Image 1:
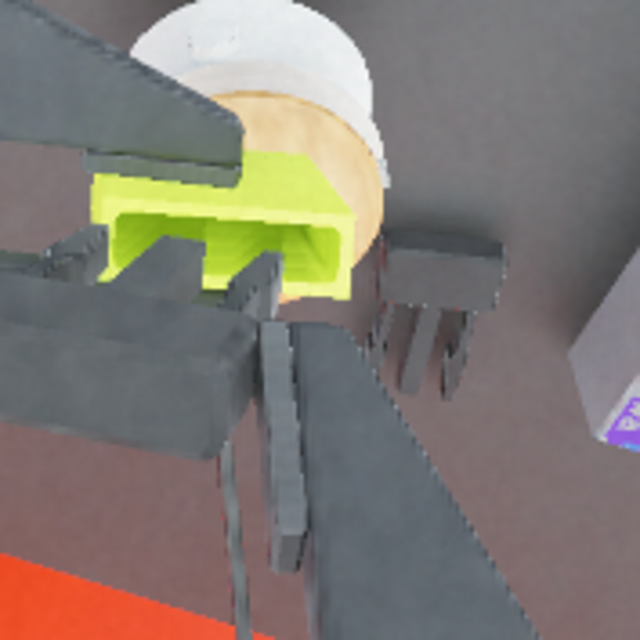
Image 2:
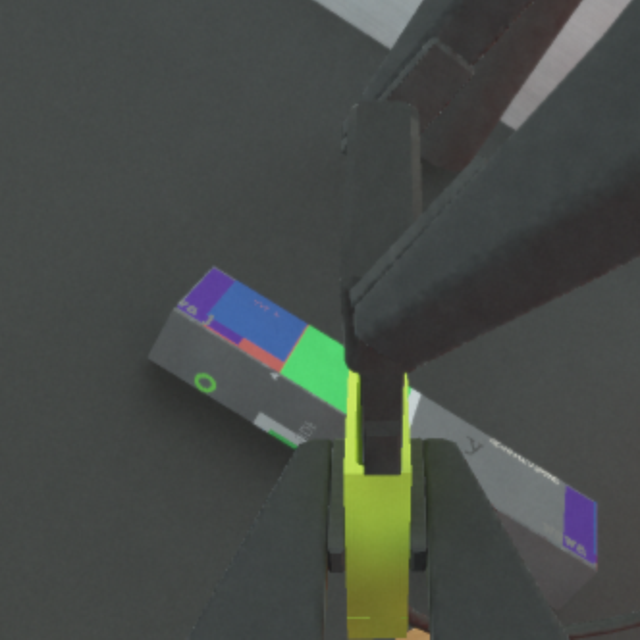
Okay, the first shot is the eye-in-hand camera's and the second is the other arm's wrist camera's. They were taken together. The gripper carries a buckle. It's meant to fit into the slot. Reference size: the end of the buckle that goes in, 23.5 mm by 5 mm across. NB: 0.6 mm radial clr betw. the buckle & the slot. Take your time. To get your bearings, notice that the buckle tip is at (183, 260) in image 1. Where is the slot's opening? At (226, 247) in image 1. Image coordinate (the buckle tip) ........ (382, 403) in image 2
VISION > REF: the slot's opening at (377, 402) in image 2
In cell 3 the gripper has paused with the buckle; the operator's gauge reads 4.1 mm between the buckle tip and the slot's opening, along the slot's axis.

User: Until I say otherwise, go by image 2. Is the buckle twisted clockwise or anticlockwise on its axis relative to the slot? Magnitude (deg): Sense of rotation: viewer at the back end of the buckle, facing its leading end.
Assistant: 0.6° clockwise

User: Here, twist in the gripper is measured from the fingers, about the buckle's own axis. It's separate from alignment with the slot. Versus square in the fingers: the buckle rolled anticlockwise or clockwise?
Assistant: Clockwise

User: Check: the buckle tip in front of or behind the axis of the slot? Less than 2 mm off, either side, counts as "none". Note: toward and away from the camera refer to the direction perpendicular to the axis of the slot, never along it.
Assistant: In front

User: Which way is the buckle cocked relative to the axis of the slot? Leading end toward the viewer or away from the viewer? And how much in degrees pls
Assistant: 17.7° away

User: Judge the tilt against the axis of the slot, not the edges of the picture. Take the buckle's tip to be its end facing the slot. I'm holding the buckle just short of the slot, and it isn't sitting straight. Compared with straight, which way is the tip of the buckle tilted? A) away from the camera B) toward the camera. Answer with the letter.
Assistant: A
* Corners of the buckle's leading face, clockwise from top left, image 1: (90, 221), (284, 253), (280, 301), (86, 268)
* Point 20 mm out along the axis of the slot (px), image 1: (248, 300)
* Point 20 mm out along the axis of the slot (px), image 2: (377, 290)
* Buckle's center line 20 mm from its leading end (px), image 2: (382, 320)
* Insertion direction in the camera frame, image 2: [-0.02, 0.89, 0.46]
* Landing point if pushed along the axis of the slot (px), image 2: (382, 426)
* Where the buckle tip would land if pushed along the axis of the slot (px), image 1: (180, 251)

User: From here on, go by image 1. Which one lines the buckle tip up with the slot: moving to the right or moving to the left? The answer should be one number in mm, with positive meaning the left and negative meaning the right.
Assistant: -5
